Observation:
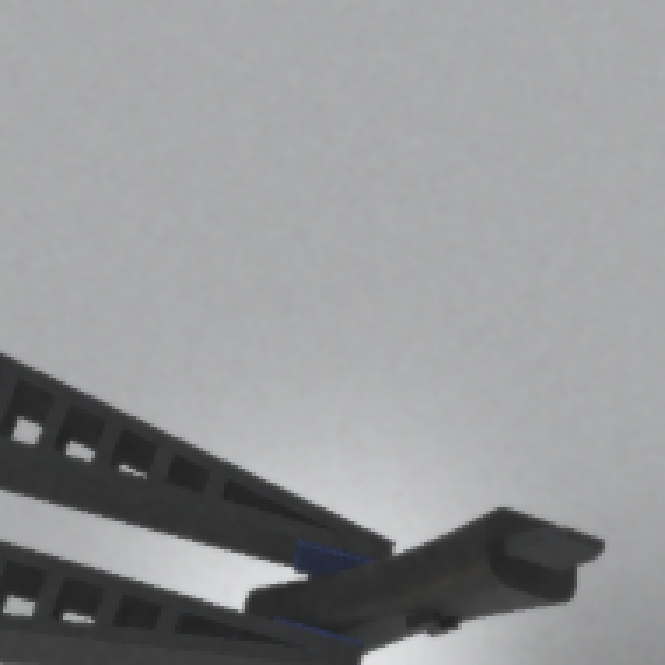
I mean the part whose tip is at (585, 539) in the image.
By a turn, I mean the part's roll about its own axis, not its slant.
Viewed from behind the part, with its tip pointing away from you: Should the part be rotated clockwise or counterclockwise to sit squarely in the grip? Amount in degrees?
counterclockwise, 19 degrees
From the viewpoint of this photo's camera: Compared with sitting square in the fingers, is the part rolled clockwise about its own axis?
no
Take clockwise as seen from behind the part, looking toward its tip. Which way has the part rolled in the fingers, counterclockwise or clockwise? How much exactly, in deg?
clockwise, 19 degrees
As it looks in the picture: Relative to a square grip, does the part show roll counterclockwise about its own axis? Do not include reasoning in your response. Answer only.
yes
